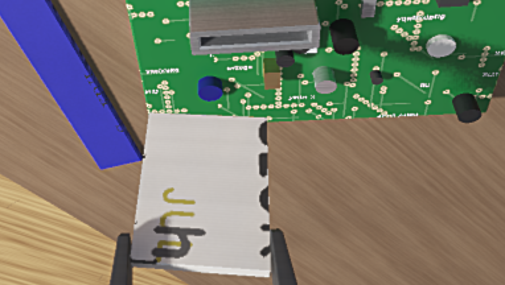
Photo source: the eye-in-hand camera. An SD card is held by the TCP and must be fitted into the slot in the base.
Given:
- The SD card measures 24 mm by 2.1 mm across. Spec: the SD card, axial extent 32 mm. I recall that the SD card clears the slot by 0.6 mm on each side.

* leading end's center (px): x=207, y=117
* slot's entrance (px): x=254, y=40
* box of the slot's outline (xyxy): [200, 32, 309, 48]
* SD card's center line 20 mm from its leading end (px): x=202, y=206
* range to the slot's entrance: 16.0 cm
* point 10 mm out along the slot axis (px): x=258, y=73
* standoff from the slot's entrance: 24.0 mm
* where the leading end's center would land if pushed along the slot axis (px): x=204, y=33
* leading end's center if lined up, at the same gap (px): x=263, y=124
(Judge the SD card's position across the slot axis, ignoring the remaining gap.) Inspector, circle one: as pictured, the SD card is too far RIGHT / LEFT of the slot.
Left
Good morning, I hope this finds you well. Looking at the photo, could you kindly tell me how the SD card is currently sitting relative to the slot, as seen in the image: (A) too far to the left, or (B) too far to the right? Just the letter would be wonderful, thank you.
A
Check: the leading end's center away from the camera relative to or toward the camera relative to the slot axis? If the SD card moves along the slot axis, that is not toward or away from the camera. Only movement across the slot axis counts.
toward
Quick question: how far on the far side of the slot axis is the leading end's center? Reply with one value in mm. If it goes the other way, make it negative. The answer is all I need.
-3.3
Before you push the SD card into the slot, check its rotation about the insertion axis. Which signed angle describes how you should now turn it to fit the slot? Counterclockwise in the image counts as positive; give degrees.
+3°
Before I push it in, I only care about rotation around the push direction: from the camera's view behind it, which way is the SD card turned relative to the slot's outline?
Clockwise
